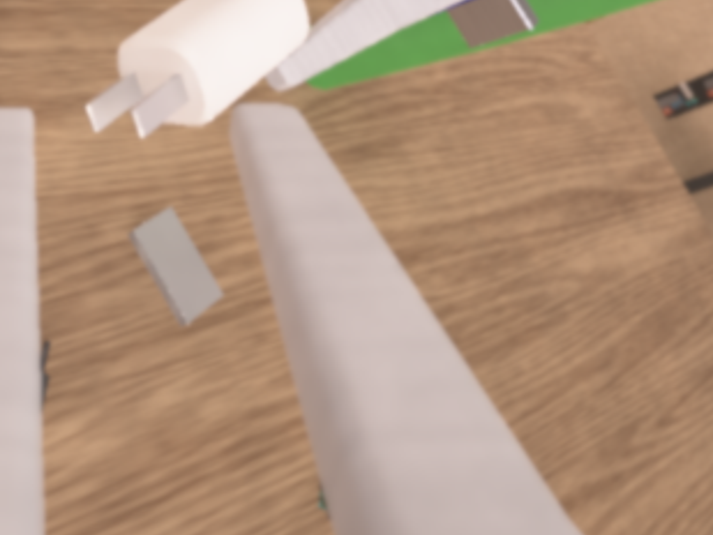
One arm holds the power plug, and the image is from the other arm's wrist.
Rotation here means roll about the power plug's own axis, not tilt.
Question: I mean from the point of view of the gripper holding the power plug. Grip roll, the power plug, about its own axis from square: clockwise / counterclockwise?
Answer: Counterclockwise
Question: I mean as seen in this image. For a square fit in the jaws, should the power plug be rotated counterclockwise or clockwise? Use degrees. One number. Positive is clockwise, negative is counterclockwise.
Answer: -20
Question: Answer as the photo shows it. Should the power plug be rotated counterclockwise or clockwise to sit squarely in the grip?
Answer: Counterclockwise
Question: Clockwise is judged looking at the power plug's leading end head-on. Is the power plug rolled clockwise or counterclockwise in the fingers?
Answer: Clockwise
